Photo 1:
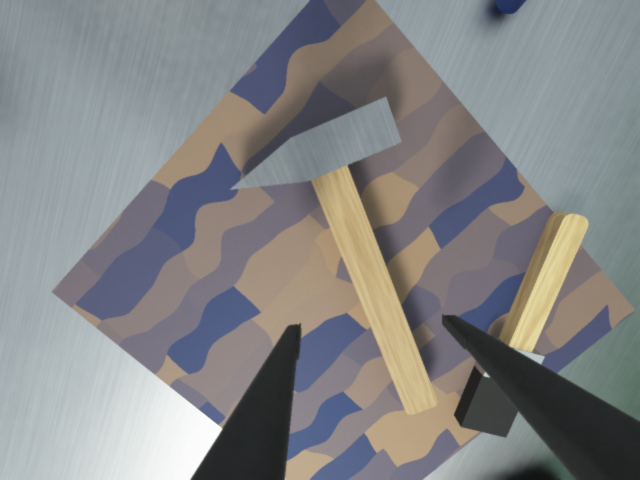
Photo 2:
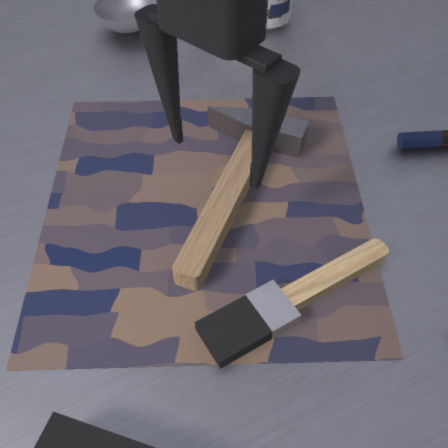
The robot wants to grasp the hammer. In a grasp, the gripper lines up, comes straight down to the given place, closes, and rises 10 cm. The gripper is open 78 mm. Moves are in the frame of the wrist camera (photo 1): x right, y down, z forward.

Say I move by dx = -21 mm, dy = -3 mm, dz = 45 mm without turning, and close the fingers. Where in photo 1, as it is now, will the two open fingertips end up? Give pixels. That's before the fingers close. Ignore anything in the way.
[275, 304] and [385, 297]

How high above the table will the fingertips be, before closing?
6 mm

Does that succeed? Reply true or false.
false
